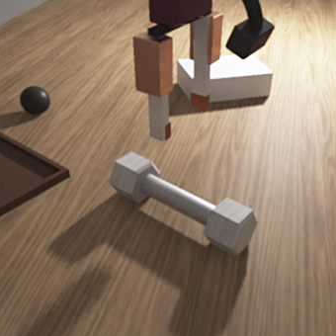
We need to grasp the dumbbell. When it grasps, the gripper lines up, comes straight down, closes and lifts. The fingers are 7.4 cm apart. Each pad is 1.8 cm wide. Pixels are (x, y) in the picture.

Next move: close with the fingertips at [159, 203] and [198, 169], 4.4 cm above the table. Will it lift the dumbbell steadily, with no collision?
No.
